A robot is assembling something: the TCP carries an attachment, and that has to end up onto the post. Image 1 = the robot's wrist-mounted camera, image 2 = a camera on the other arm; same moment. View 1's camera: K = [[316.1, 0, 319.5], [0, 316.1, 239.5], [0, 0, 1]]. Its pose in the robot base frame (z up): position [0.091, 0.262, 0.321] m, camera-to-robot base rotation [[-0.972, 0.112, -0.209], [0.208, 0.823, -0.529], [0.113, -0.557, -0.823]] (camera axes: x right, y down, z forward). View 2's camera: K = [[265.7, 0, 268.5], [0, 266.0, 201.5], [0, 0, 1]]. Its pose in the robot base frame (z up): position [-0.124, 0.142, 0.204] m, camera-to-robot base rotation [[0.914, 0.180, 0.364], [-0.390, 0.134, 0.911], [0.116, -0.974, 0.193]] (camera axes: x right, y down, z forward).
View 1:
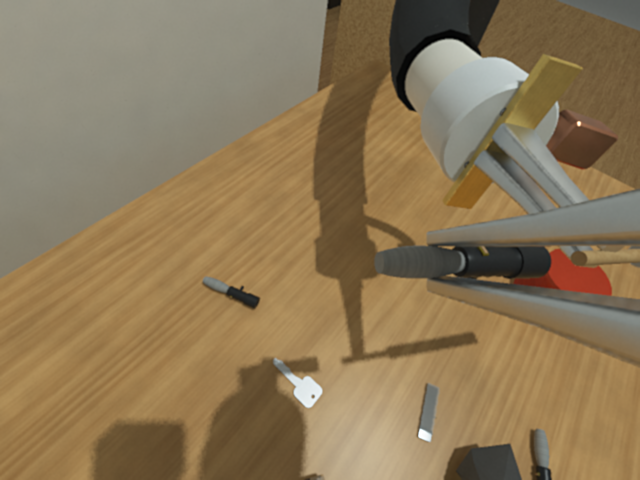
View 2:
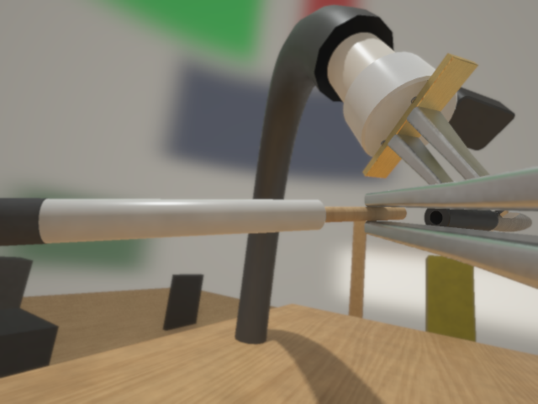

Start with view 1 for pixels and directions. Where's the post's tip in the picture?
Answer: [578, 258]

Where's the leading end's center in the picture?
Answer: [535, 260]

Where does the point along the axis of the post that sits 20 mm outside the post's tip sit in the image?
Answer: [543, 260]

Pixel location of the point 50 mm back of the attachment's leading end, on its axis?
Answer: [415, 262]

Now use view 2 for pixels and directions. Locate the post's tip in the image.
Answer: [400, 213]

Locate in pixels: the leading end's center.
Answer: [436, 217]

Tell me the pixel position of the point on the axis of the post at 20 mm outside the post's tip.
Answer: [432, 212]

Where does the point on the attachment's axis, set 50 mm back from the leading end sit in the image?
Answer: [507, 221]

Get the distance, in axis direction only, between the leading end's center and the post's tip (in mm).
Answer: 19.9 mm

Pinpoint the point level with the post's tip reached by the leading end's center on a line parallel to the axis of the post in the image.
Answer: [404, 218]

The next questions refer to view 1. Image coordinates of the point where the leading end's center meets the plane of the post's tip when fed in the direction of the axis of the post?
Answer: [570, 258]

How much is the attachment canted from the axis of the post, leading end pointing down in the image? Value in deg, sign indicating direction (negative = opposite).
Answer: 1

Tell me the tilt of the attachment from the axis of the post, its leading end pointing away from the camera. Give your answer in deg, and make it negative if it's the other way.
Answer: -5

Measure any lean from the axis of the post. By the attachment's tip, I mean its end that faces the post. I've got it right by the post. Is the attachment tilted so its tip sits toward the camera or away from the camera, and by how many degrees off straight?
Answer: Tip toward the camera, 5°

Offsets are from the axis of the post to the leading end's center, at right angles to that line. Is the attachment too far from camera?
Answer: Yes

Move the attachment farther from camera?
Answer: No
